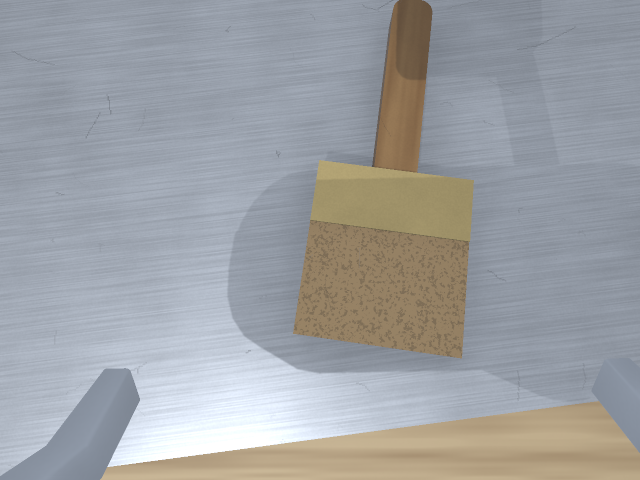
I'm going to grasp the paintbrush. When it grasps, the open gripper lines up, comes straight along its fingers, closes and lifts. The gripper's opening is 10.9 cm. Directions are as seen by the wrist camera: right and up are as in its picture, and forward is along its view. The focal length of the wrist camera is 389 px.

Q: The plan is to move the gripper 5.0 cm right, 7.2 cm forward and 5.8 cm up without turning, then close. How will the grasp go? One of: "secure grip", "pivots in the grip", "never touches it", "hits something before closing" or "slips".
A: hits something before closing
